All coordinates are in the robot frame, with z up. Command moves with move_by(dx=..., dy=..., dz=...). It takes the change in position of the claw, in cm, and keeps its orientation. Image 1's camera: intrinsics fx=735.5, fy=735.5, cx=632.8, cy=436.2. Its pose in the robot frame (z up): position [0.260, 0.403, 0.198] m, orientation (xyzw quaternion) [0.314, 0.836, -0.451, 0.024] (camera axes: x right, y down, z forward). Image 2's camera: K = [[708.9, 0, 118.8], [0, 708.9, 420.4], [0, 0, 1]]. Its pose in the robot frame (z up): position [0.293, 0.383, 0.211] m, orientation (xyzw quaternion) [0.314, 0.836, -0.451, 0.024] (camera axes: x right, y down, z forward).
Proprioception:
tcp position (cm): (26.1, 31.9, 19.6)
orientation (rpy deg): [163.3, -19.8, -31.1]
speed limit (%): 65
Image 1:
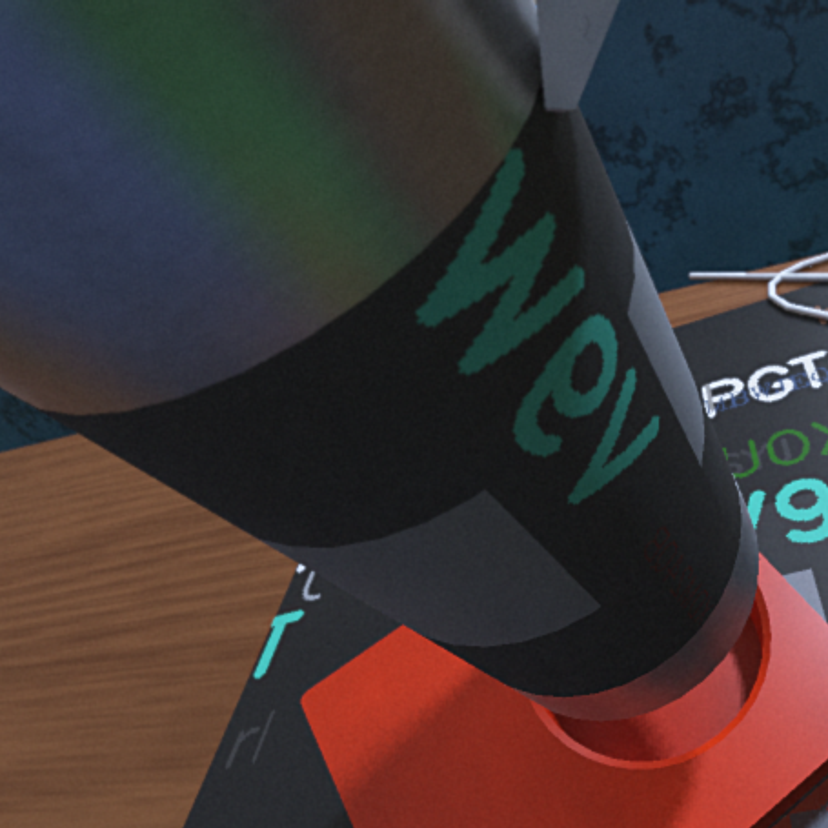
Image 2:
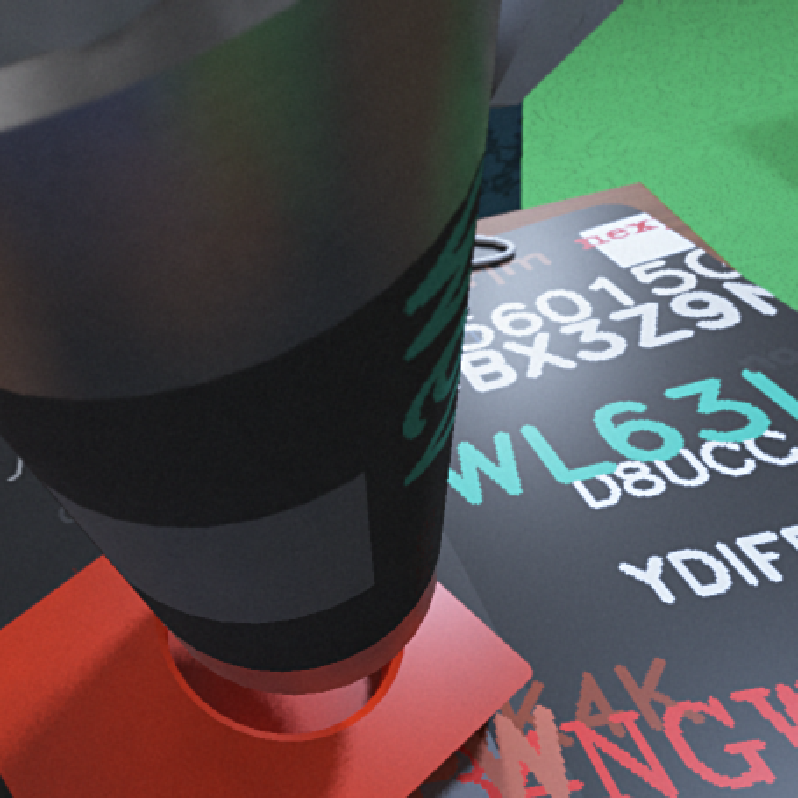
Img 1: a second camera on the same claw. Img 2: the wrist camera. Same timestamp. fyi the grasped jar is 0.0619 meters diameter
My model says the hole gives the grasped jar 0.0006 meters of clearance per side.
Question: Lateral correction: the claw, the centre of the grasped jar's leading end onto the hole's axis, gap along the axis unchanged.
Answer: move_by(dx=-0.1, dy=-0.1, dz=0.0)
